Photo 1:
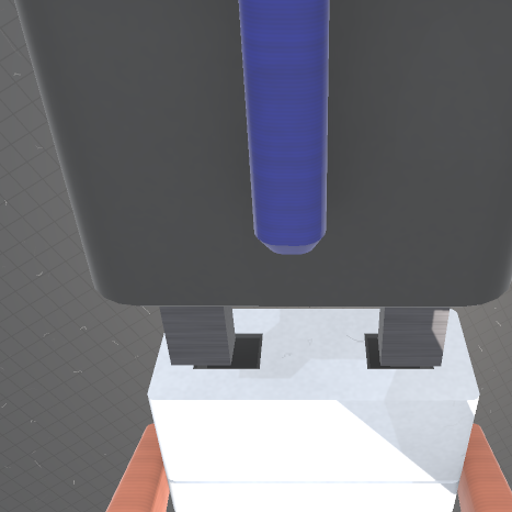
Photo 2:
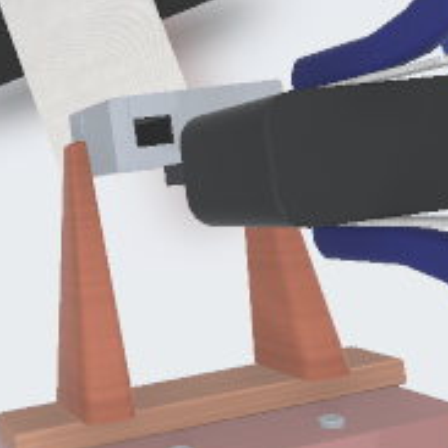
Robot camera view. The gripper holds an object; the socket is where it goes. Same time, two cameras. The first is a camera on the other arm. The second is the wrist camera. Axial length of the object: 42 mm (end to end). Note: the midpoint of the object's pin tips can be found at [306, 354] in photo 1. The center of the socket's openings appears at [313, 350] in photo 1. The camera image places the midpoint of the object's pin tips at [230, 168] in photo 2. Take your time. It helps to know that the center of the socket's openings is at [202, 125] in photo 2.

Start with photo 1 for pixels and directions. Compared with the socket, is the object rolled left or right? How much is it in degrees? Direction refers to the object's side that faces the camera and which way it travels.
1° left
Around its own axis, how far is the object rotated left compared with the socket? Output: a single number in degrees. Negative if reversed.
1
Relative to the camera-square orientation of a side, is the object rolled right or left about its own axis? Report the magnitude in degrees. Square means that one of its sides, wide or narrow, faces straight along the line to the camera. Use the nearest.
3° left
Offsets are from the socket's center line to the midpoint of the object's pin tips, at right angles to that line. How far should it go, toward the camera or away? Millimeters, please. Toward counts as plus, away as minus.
-9.7 mm
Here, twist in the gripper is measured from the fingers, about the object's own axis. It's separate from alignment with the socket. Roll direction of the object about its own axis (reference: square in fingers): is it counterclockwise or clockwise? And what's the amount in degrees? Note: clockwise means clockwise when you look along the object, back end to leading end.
0°
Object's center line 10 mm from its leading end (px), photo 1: [304, 283]
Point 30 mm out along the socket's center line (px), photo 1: [313, 145]
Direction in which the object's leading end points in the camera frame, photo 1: [0.01, 0.83, 0.56]
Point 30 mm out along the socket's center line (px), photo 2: [290, 104]
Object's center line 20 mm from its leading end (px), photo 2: [292, 160]
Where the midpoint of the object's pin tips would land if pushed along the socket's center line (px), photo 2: [205, 171]
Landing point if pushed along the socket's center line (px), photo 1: [306, 413]
